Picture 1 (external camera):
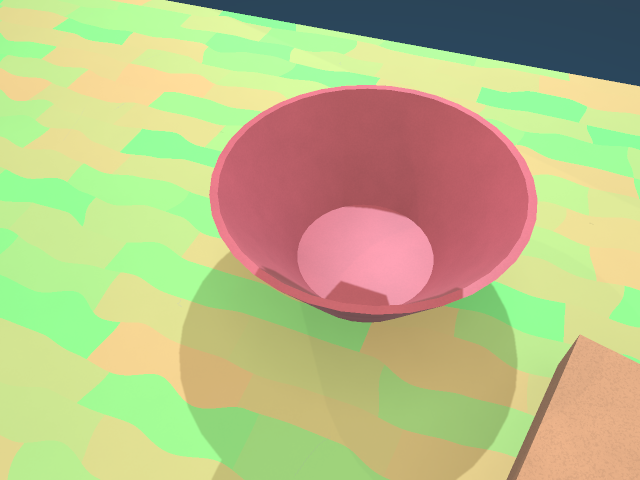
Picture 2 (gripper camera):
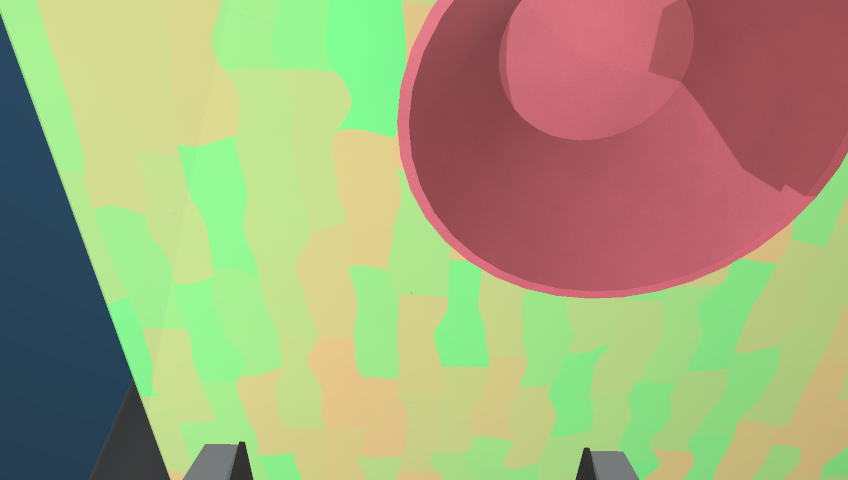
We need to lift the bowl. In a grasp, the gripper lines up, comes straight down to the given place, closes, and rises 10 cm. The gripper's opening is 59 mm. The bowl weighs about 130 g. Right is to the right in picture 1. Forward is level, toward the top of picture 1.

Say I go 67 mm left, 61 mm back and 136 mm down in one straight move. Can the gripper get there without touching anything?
No
